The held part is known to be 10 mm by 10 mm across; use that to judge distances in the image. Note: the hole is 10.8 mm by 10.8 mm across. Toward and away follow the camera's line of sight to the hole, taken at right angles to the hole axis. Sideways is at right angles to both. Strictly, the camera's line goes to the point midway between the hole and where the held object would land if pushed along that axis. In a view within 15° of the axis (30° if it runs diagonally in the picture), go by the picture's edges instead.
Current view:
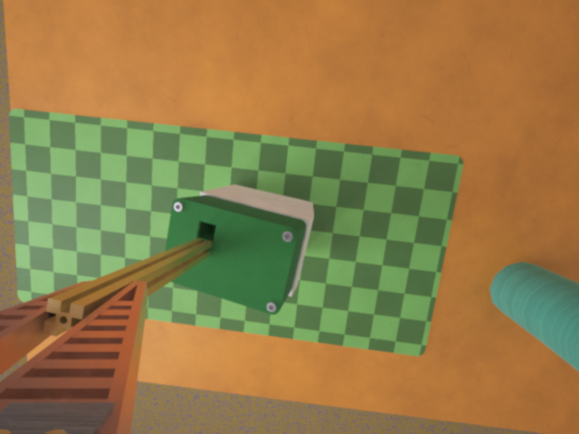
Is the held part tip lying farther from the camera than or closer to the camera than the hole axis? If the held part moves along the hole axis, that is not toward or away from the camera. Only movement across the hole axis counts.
Farther
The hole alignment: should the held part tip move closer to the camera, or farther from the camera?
Closer
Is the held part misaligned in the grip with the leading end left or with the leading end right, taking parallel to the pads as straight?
Right
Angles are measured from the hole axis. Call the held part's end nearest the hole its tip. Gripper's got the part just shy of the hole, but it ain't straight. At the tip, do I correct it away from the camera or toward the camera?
Toward
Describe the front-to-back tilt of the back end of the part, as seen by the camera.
Leaning toward the camera
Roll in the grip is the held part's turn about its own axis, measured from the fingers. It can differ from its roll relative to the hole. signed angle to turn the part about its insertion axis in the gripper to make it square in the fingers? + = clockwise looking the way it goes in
-12°
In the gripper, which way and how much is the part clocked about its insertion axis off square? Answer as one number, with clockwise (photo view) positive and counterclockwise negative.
12°
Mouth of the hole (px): (206, 231)
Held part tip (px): (203, 247)
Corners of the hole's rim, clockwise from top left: (200, 221), (215, 225), (212, 241), (197, 237)
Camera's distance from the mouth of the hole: 19.7 cm
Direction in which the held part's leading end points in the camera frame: [0.04, -0.07, 1.00]
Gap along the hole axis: 1.4 mm
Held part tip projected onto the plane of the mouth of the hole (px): (204, 246)
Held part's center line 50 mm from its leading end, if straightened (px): (151, 271)
